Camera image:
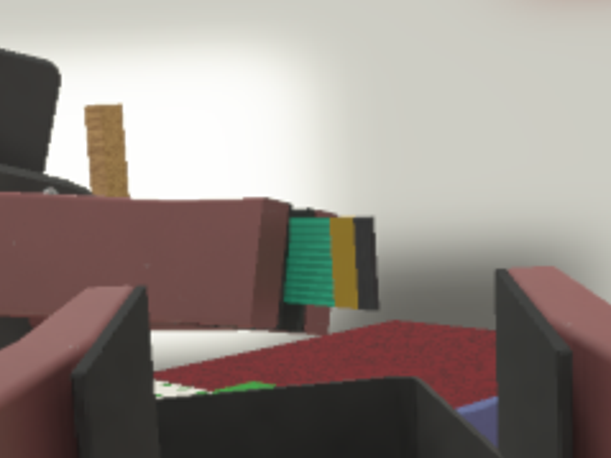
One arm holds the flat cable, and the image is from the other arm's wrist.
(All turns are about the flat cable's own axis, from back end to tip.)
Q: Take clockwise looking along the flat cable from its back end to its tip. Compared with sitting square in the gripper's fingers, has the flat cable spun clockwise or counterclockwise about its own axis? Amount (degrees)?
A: Clockwise, 13°
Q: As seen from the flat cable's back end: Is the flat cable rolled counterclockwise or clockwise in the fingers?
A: Clockwise
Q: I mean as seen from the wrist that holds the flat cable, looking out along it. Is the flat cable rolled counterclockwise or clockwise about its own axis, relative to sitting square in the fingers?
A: Clockwise
